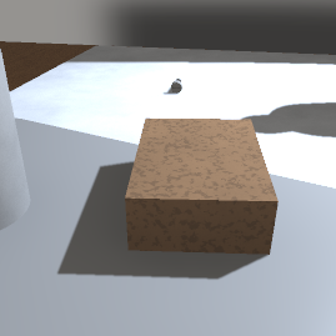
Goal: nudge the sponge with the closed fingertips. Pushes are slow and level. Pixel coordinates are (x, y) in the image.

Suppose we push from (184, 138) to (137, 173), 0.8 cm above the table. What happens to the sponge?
It slides, and turns counterclockwise by about 30° (seen from above).
